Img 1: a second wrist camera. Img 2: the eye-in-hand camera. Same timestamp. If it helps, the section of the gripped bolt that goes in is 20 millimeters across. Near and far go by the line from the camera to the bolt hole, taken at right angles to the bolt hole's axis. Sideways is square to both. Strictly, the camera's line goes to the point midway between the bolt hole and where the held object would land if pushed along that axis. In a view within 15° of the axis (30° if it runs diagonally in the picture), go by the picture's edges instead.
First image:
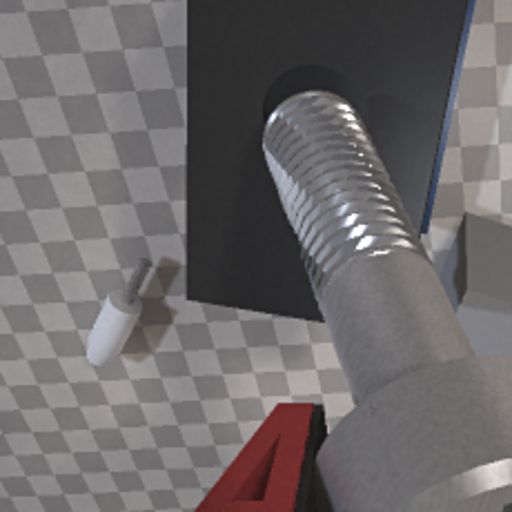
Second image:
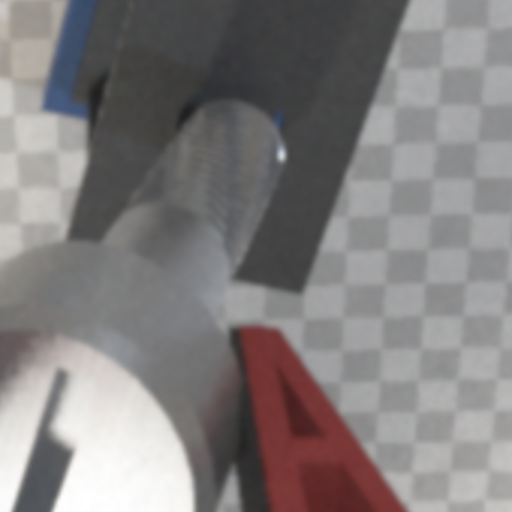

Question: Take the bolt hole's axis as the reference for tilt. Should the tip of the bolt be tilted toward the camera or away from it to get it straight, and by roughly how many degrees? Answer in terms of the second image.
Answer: Toward the camera, 13°
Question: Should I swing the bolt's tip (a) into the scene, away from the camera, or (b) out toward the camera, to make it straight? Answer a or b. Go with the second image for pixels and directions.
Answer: b
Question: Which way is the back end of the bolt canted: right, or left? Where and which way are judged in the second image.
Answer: It's canted left.
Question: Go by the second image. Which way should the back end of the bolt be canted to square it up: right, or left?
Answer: It should be canted right.
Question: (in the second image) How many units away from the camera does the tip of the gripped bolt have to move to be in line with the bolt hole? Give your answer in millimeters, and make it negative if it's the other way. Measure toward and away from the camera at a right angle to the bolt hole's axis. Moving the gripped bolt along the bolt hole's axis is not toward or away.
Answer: 0.5
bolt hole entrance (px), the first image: (316, 118)
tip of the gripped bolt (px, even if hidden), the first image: (312, 135)
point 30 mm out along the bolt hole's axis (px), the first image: (296, 189)
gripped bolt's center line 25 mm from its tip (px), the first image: (344, 211)
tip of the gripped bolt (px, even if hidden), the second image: (233, 147)
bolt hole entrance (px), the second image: (229, 130)
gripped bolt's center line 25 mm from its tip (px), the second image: (202, 200)
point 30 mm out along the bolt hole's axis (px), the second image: (248, 221)
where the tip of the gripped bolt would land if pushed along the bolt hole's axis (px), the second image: (229, 128)
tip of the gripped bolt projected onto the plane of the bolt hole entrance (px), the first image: (316, 121)
